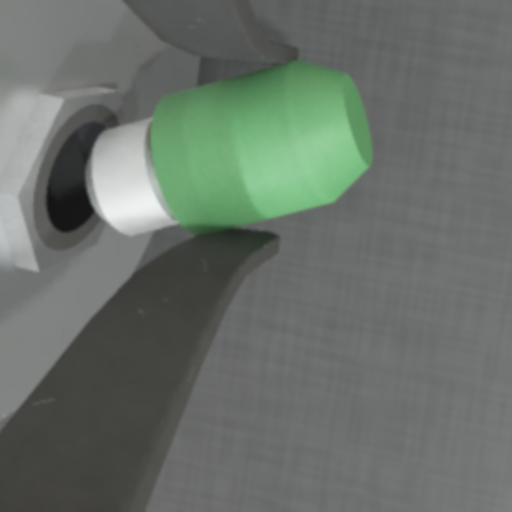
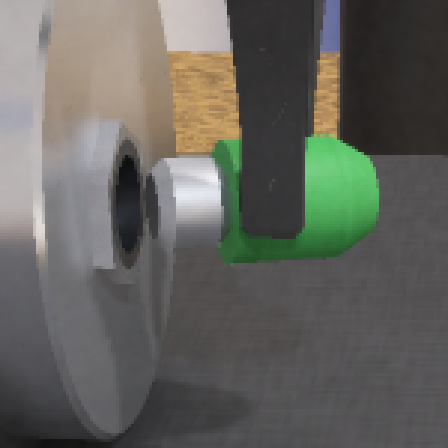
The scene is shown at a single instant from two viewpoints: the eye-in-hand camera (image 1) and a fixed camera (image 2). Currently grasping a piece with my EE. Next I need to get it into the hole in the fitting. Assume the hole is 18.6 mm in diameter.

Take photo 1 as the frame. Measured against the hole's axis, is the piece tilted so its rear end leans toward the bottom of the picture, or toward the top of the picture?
up
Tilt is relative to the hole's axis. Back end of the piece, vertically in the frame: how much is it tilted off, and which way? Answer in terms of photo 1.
25°, up
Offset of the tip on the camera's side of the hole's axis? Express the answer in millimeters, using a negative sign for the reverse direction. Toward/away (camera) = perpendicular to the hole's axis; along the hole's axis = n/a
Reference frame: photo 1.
0
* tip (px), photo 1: (107, 185)
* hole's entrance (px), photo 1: (81, 176)
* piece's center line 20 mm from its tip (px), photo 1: (222, 155)
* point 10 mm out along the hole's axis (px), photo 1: (138, 188)
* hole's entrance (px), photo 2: (128, 204)
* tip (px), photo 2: (152, 206)
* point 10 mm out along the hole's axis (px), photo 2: (180, 205)
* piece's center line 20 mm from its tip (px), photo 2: (254, 201)
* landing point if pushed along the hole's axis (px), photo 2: (128, 206)
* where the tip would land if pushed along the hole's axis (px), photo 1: (81, 179)
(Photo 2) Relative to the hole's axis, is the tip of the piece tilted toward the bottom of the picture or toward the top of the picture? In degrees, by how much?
4 degrees down
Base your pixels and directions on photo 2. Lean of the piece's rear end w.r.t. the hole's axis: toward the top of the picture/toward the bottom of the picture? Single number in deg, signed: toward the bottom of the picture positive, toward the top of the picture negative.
-4
